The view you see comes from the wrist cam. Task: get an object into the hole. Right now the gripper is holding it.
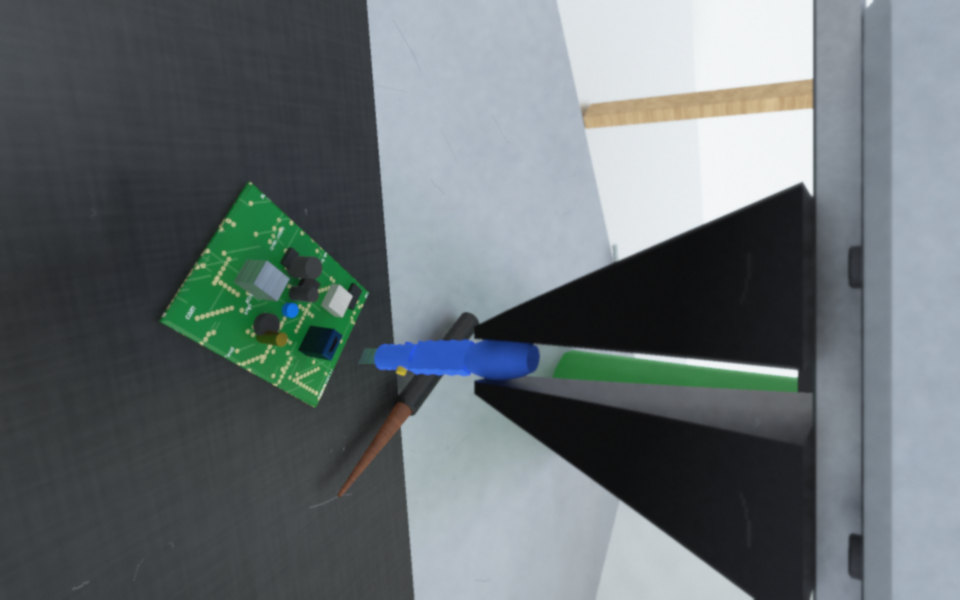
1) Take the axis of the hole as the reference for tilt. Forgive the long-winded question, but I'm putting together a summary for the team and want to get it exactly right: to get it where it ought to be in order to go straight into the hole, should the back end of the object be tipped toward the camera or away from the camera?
Away

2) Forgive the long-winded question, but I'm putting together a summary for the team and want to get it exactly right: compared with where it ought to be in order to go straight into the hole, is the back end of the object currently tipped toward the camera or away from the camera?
Toward

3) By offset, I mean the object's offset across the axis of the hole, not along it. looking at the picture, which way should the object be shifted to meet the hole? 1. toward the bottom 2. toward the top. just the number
2

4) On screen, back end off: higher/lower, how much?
Higher, 6°

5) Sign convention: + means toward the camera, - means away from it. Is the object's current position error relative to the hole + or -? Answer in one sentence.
The error is -.

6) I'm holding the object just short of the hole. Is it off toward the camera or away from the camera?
It's off away from the camera.
